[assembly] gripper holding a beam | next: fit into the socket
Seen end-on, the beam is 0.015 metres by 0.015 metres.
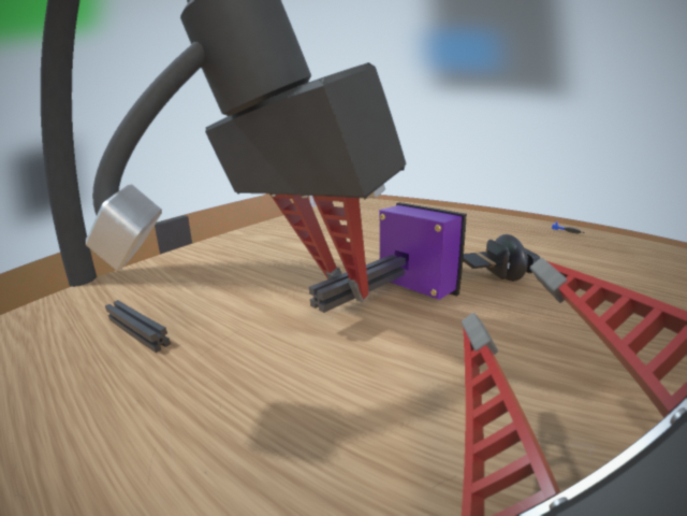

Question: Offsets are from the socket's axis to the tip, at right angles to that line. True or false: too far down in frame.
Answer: True

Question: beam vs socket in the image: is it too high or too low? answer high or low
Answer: low

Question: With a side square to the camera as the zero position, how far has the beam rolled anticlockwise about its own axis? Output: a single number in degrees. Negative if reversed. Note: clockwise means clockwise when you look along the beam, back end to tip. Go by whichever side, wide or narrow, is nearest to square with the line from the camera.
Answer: -31.4
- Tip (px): (398, 264)
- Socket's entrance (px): (401, 260)
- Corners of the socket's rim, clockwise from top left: (394, 249), (408, 253), (408, 270), (394, 266)
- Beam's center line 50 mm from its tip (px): (357, 282)
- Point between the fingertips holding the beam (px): (352, 294)
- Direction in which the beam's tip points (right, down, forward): [0.73, -0.26, 0.63]
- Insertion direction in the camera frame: [0.73, -0.26, 0.63]
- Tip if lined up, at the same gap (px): (396, 262)
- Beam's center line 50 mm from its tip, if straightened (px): (357, 282)
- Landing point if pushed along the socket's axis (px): (403, 262)
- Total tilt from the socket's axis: 0.0 degrees
